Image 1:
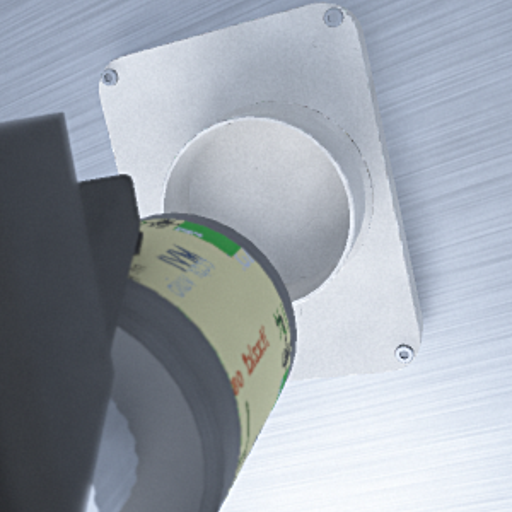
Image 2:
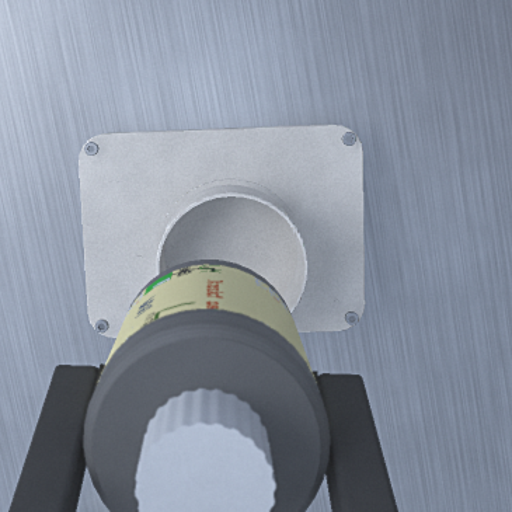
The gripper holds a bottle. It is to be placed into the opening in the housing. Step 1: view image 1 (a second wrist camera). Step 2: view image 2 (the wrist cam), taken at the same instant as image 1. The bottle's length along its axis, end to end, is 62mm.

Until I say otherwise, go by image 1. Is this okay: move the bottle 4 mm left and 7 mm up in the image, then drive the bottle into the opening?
Yes. It's already straight, so go ahead.

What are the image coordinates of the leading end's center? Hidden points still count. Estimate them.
[185, 321]

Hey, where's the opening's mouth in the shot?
[253, 215]

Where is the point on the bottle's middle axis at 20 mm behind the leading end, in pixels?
[147, 361]

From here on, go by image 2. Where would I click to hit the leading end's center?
[209, 342]

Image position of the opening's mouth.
[231, 268]

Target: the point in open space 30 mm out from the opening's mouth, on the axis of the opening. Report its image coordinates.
[234, 293]

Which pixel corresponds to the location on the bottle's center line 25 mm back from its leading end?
[207, 385]

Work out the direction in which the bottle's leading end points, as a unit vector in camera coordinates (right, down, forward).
[0.02, -0.11, 0.99]

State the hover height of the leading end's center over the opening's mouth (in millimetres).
65

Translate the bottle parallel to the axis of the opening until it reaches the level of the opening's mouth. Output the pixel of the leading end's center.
[210, 274]

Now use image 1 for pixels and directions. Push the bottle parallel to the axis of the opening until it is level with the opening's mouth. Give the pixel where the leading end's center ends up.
[265, 241]

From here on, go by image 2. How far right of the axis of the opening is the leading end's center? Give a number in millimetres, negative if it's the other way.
-7

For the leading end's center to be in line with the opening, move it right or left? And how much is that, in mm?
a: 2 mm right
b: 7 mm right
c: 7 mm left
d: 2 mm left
b

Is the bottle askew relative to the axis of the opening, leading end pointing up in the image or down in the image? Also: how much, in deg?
0°
